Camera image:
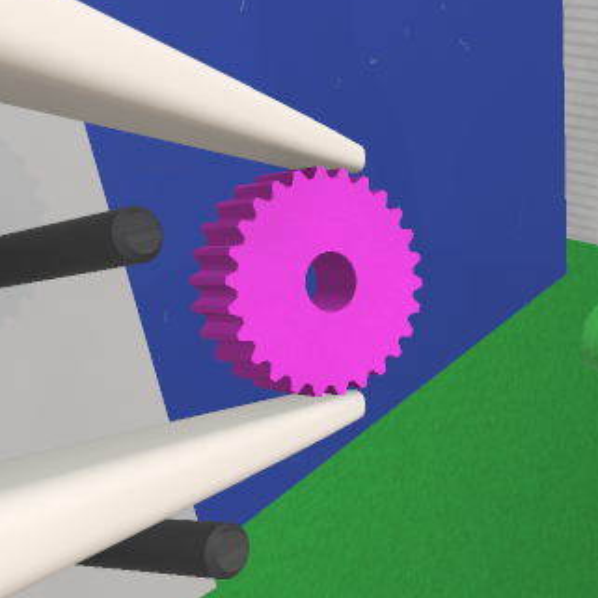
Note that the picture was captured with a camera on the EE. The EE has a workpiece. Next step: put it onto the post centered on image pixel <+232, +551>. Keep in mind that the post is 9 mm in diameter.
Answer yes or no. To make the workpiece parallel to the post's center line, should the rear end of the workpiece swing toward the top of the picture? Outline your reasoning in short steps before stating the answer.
Leading end at x=292, y=281
10 mm back along its center line: x=326, y=281
If it were straight, that would be at x=336, y=275
The difference has a component of 7.1 px toward the bottom of the picture
At about 6.42 px/mm, that's 7.1 / 6.42 = 1.1 mm
Its rear end leans asin(1.1 / 10) = 6° that way, so its leading end points toward the top of the picture
Answer: yes
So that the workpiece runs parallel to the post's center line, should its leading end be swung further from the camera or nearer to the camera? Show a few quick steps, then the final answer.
If it were straight, the workpiece would be seen about 43° from end-on
It's seen about 31° from end-on
Its rear end leans 43 - 31 = 12° nearer to the camera, so its leading end points further from the camera
Answer: nearer
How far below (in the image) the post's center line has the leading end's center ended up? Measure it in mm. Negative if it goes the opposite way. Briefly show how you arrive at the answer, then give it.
Leading end at x=292, y=281, post at x=232, y=551
Gap along the axis ≈ 11.3 mm
Pushed straight on, it lands at x=245, y=288
Its miss has a component of 262.4 px toward the top of the picture
Scale that way ≈ 6.17 px/mm
Offset = 262.4 / 6.17 = 42.5 mm
Answer: -42.5
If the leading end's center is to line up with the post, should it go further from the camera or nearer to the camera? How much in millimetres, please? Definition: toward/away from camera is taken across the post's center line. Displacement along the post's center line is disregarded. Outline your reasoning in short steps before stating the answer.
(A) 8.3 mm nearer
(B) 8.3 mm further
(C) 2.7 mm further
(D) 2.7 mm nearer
Leading end at x=292, y=281, post at x=232, y=551
Gap along the axis ≈ 11.3 mm
Pushed straight on, it lands at x=245, y=288
Its miss has a component of 13.2 px further from the camera
Scale that way ≈ 4.85 px/mm
Offset = 13.2 / 4.85 = 2.7 mm
Answer: D
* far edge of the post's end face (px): x=248, y=548
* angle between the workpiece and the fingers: 57°
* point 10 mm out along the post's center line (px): x=275, y=554
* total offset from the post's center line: 42.6 mm
